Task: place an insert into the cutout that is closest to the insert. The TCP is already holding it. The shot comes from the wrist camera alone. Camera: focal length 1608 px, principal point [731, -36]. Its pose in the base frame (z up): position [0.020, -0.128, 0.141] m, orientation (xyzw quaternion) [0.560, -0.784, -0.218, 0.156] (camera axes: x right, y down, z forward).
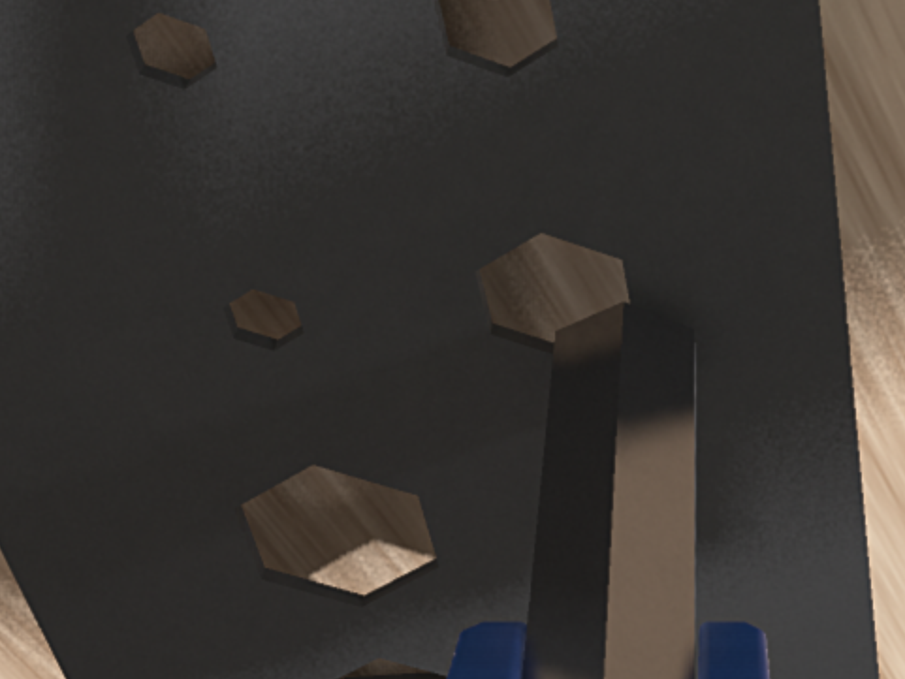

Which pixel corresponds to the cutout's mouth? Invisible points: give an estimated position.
[555, 297]
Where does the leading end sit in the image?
[626, 351]
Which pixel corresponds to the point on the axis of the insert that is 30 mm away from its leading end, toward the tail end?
[614, 618]
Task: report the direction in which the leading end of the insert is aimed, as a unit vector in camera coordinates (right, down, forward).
[-0.02, -0.56, 0.83]
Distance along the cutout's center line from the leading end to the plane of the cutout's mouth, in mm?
1.5 mm
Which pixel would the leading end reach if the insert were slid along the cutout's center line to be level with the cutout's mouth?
[627, 340]
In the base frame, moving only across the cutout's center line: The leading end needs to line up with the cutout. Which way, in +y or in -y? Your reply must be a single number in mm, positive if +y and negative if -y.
4.8
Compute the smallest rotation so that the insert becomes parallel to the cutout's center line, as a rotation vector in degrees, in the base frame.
[0, 3, 0]
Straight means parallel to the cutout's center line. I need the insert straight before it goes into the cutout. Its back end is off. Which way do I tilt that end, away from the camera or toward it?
Toward the camera.
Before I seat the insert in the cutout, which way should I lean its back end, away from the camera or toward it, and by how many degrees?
Toward the camera, by 3 degrees.
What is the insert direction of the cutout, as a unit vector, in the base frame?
[0.00, 0.00, -1.00]
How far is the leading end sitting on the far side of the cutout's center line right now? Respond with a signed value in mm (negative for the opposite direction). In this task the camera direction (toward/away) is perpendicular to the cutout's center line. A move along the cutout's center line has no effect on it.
4.9
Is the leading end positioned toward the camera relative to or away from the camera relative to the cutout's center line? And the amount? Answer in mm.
away, 4.9 mm
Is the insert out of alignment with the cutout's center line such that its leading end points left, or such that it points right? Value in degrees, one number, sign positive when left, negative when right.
1
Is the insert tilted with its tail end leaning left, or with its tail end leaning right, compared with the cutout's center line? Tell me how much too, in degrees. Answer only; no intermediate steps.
right, 1 degree
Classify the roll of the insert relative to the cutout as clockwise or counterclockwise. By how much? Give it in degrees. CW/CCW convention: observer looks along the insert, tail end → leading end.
clockwise, 6 degrees
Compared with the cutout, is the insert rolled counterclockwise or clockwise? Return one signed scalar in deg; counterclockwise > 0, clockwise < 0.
-6
